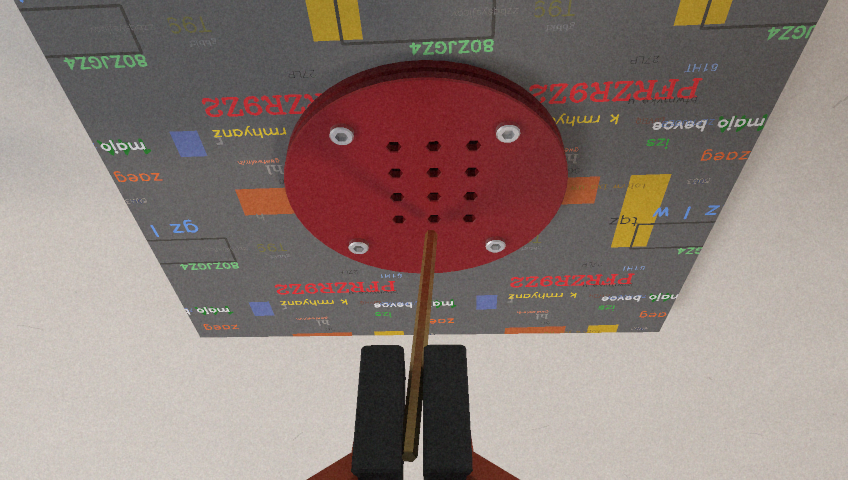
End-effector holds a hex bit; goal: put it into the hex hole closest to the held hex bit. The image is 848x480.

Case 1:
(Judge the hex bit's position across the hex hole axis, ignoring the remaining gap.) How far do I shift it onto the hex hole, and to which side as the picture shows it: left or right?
1 mm to the right
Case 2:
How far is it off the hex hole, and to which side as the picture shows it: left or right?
1 mm to the left
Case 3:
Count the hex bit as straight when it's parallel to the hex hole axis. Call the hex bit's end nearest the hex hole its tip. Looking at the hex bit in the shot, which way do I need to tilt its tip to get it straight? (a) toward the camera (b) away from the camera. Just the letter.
a
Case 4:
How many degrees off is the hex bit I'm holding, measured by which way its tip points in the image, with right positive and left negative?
4°
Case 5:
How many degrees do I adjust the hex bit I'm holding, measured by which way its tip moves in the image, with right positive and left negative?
-4°
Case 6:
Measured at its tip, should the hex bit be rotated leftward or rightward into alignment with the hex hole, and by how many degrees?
Leftward, 4°
